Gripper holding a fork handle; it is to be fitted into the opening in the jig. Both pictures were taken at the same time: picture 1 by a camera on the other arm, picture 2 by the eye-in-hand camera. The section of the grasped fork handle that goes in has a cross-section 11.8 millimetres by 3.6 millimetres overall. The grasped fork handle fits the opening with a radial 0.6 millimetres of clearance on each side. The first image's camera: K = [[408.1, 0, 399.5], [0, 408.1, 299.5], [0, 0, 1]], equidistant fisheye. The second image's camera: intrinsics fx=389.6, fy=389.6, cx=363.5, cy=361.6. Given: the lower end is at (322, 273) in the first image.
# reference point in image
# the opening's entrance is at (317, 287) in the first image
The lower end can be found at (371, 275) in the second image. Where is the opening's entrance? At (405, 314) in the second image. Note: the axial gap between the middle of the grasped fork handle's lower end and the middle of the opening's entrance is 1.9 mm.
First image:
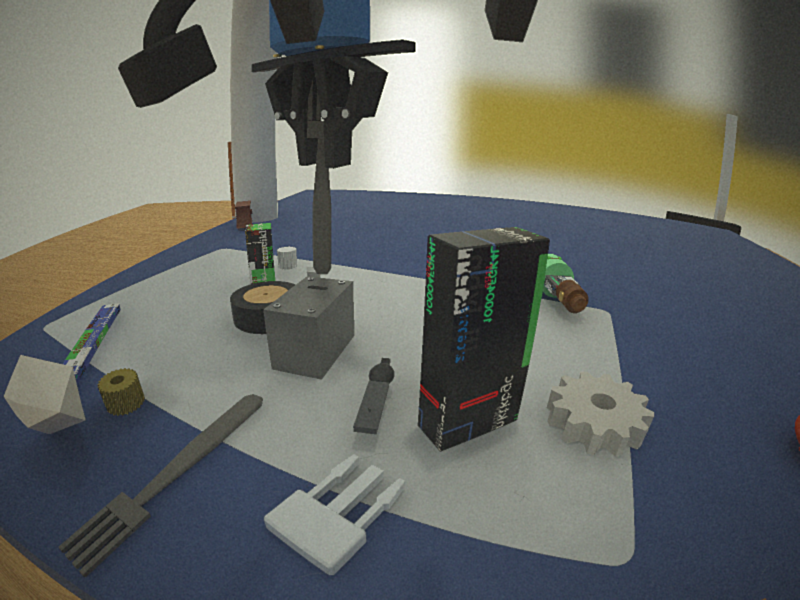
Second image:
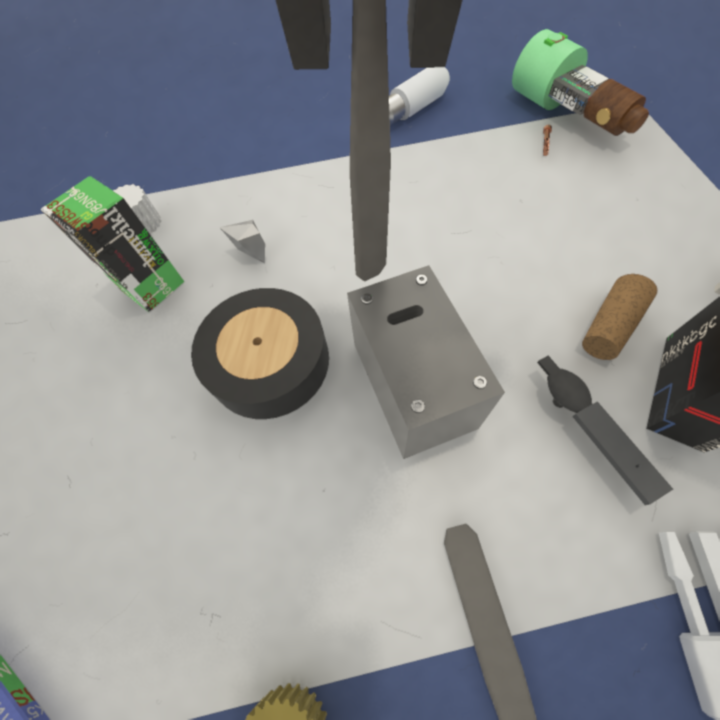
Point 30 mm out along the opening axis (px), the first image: (315, 238)
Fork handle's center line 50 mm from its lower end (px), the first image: (321, 194)
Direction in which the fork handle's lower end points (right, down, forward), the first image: [-0.05, 0.91, 0.40]
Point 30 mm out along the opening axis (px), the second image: (410, 252)
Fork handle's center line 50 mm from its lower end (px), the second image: (370, 136)
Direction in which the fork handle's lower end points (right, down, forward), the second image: [0.02, 0.46, 0.89]
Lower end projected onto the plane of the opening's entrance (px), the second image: (371, 279)
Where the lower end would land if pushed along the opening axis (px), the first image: (322, 276)
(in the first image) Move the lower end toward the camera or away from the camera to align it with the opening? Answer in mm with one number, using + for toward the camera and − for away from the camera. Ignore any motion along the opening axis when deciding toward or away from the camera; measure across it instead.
18.7
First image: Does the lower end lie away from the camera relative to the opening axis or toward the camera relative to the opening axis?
Away
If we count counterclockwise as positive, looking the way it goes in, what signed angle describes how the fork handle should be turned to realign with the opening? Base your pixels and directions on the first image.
-10°
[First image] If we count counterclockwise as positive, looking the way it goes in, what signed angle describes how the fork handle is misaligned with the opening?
10°
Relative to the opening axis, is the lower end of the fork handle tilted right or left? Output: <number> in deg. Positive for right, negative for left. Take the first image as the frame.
-2
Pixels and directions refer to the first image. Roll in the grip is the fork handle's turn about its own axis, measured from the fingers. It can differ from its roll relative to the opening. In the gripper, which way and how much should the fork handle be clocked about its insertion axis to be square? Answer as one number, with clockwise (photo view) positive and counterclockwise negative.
31°
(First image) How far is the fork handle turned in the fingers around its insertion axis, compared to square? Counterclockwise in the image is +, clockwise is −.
31°
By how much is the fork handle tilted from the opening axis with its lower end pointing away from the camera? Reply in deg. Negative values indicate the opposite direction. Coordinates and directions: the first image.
1
